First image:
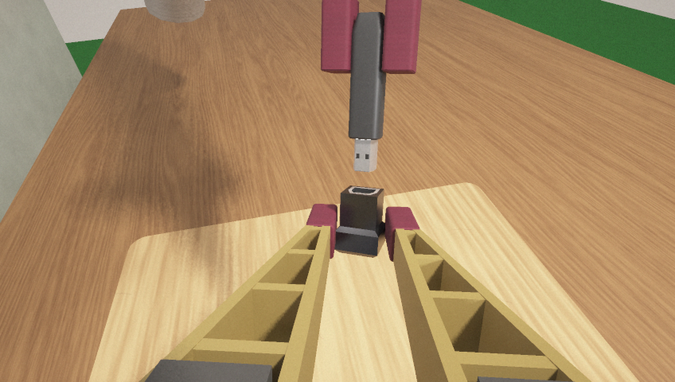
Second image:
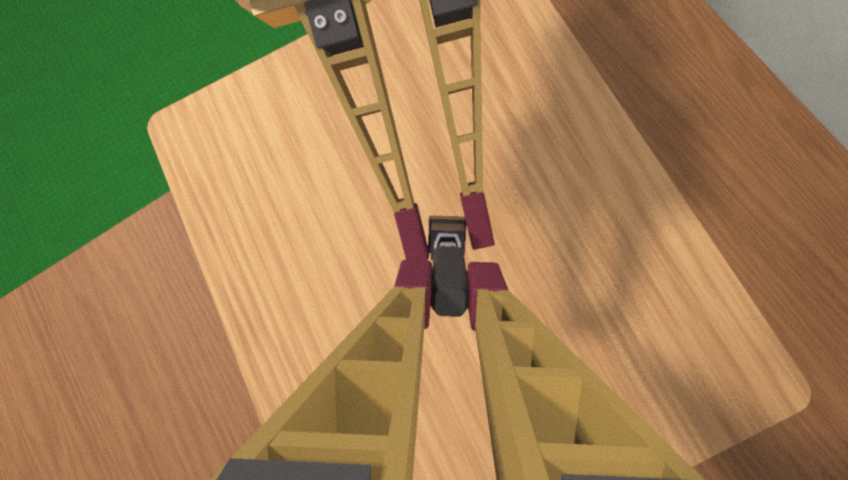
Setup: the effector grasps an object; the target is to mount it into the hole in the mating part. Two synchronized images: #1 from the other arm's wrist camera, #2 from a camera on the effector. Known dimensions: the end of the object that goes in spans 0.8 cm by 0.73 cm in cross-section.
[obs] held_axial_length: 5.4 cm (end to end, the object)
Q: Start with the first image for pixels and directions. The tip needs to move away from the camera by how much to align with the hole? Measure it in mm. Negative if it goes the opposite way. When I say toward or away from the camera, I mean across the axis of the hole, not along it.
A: 0
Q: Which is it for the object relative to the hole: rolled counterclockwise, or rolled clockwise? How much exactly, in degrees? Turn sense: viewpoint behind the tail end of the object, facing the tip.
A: 0°
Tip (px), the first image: (364, 169)
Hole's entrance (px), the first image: (363, 190)
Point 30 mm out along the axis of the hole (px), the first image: (366, 110)
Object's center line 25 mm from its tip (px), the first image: (367, 101)
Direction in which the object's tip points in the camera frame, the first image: [-0.03, 0.97, 0.24]
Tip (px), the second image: (447, 251)
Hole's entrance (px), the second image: (447, 245)
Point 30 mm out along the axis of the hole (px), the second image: (448, 268)
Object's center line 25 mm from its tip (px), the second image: (448, 271)
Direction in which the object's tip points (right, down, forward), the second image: [0.04, -0.26, 0.97]
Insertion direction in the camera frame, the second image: [0.04, -0.26, 0.97]
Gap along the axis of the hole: 8 mm
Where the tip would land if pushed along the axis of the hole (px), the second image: (447, 245)
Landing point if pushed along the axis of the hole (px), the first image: (363, 190)
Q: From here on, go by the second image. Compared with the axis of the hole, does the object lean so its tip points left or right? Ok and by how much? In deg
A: 0°
